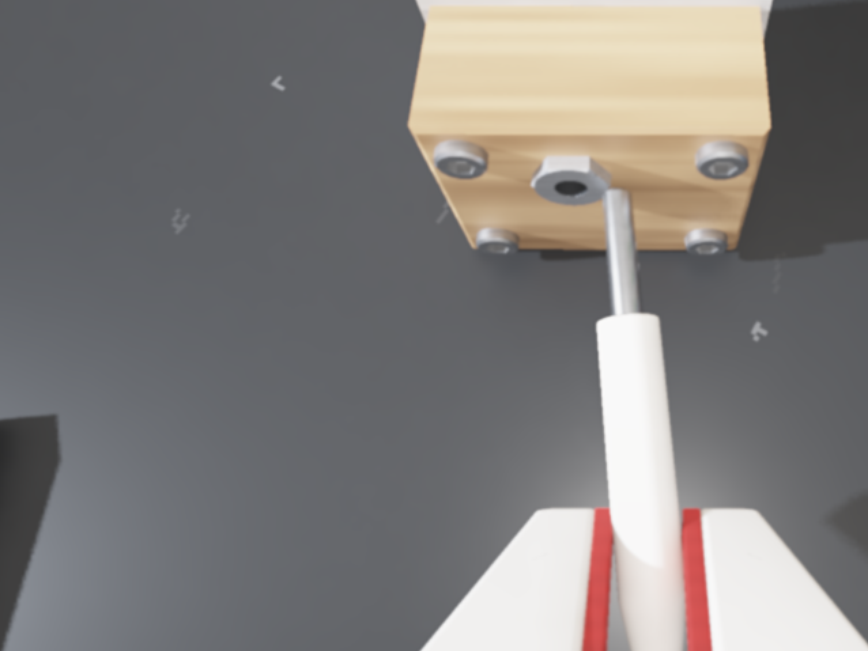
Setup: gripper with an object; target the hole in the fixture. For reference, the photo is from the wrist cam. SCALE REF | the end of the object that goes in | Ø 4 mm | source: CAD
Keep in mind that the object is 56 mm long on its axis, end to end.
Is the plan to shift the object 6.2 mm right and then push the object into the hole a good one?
Not yet. That move goes the wrong way. Swing the object's rear end 6° left and 5° towards the camera, pivoting on its tip. Shift the object 6.2 mm left. Then push it straight in.
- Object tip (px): (616, 191)
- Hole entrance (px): (571, 188)
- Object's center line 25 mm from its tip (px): (633, 377)
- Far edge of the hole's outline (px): (571, 196)
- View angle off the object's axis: 67°
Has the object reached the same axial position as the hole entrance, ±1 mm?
Yes
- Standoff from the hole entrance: 0.3 mm
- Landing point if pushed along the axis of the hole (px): (616, 189)
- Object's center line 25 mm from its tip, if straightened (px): (612, 374)
